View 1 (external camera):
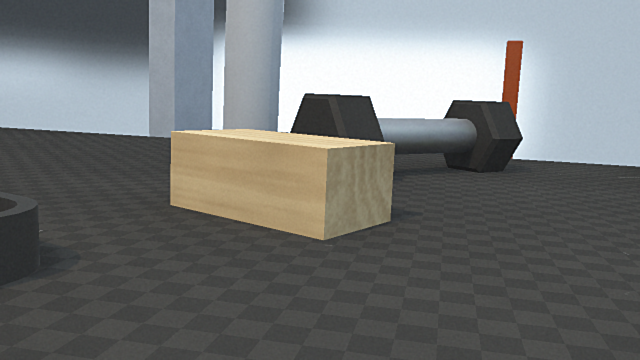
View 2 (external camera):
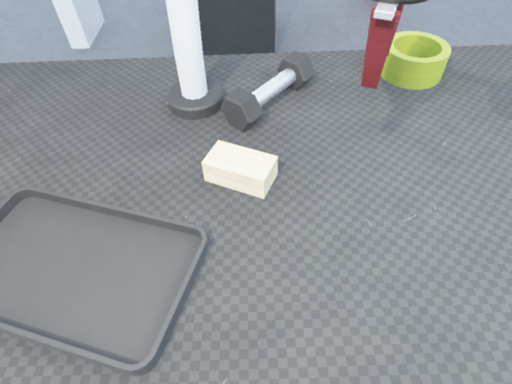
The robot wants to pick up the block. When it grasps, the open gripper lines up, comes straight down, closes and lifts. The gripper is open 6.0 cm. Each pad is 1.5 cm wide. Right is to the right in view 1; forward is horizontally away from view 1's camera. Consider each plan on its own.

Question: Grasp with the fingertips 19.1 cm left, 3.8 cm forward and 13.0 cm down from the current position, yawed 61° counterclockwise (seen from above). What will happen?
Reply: It slips out as the fingers close.

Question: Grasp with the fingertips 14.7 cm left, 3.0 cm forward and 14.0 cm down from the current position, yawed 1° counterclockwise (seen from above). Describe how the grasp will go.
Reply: It's held firmly, and lifts cleanly.

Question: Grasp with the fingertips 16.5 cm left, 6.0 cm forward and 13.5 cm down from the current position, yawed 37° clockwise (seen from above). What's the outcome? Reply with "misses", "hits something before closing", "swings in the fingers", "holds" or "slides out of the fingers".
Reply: slides out of the fingers

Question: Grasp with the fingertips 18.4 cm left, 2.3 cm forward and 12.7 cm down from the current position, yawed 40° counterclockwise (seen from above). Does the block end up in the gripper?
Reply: No

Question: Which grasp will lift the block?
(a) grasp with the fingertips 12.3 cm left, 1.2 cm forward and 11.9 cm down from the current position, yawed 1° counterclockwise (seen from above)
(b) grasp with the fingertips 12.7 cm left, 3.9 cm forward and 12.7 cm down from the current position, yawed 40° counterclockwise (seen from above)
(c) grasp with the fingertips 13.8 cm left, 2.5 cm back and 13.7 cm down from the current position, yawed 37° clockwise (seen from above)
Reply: (a)

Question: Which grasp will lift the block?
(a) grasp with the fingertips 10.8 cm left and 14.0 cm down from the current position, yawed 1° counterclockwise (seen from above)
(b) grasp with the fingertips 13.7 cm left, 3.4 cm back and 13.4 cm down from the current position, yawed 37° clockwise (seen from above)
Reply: (a)

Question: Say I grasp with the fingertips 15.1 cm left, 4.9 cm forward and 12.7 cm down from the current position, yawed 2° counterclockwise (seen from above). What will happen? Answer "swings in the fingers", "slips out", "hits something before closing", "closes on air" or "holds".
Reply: hits something before closing

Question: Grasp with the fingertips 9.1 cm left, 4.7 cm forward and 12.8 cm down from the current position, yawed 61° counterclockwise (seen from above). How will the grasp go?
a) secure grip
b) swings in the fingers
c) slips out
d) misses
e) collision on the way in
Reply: d

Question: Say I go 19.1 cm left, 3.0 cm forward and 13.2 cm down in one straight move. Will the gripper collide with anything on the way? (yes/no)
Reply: yes

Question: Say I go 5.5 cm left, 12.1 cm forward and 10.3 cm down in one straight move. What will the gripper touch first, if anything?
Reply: Nothing

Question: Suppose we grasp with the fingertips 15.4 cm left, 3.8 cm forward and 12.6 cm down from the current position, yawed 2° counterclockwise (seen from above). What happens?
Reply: It's held firmly, and lifts cleanly.

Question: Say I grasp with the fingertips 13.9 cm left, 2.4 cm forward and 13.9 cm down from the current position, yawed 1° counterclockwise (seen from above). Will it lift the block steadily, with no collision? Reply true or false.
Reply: true
